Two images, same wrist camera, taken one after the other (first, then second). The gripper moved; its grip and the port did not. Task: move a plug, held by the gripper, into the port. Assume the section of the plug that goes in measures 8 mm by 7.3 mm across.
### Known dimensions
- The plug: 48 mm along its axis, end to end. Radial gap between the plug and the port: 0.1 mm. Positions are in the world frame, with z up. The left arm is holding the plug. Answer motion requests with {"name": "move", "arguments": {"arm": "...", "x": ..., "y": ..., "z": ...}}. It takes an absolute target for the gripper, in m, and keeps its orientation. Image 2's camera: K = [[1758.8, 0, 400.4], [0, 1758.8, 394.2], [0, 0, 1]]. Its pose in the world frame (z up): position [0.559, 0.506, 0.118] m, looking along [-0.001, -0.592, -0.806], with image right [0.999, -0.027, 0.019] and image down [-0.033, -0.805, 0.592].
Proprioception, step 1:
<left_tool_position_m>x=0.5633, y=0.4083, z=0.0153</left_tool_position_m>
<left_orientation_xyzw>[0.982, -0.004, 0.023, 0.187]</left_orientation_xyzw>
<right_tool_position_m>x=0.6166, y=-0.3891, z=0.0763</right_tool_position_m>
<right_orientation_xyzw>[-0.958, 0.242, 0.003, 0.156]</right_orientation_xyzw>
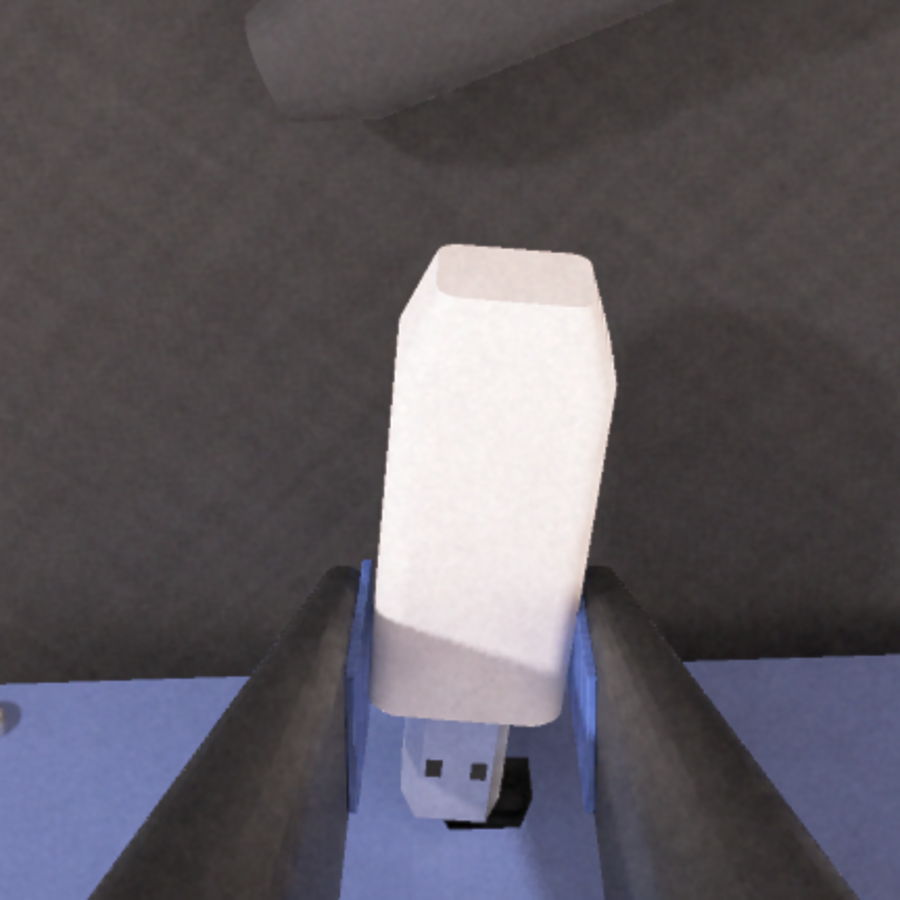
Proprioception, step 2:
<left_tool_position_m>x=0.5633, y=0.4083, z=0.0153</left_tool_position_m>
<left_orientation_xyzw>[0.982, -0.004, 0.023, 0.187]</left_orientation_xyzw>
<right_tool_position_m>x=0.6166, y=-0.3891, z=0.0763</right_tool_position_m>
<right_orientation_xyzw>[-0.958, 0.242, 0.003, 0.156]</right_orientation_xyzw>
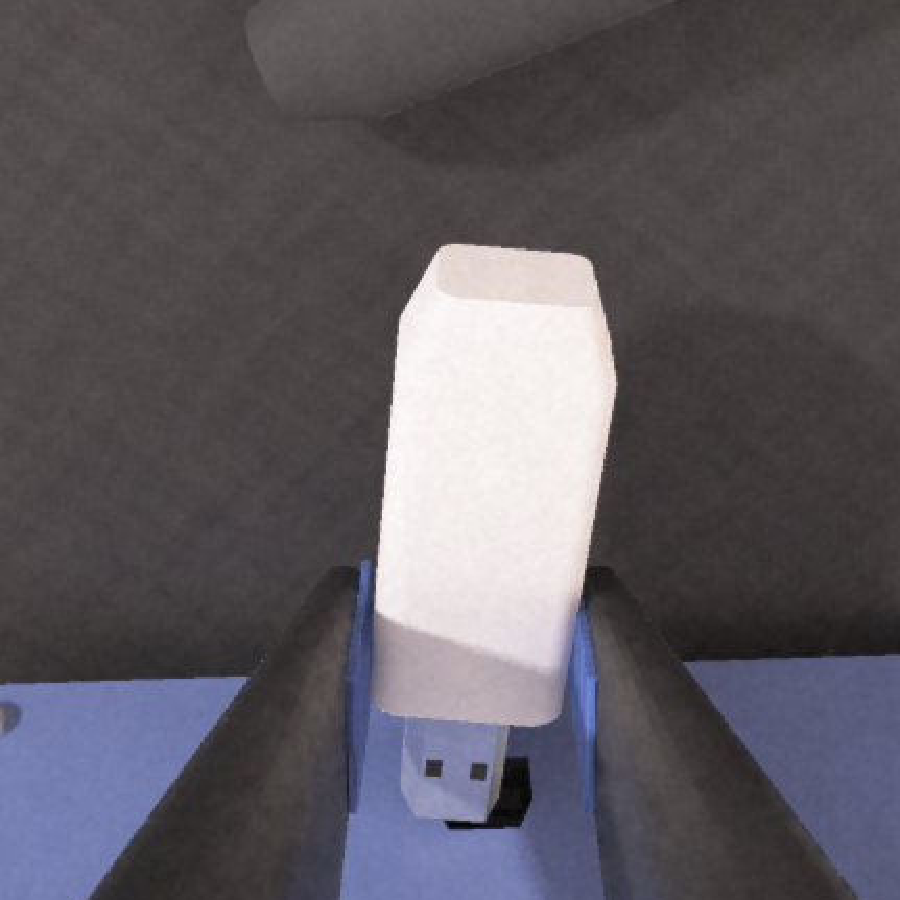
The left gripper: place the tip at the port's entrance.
{"name": "move", "arguments": {"arm": "left", "x": 0.5660, "y": 0.4075, "z": 0.0152}}
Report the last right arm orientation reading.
[-0.958, 0.242, 0.003, 0.156]
